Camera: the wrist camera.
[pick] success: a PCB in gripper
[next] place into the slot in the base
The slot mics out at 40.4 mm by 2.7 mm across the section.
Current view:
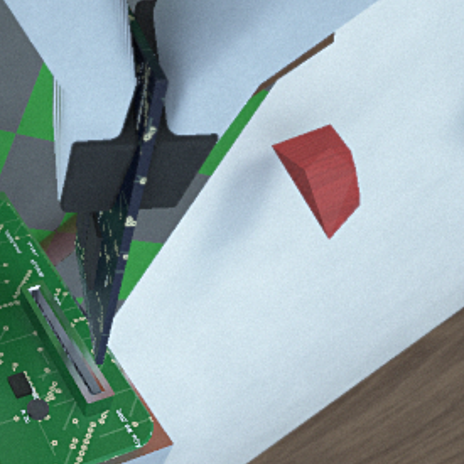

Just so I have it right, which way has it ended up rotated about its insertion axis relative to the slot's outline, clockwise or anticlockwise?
Clockwise
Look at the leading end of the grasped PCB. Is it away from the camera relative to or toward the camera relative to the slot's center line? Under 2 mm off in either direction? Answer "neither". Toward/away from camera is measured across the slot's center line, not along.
toward
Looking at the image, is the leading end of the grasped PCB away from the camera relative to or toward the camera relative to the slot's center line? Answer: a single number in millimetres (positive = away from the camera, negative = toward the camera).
-4.6
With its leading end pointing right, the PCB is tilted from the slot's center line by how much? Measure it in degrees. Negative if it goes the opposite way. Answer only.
0
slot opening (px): x=63, y=335
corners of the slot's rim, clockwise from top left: x=30, y=289, x=38, y=287, x=102, y=390, x=92, y=393
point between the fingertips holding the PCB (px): x=112, y=146
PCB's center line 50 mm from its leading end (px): x=122, y=84
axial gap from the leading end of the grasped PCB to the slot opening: 19.6 mm
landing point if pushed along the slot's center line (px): x=78, y=350
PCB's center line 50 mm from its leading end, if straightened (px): x=122, y=84
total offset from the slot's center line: 6.6 mm
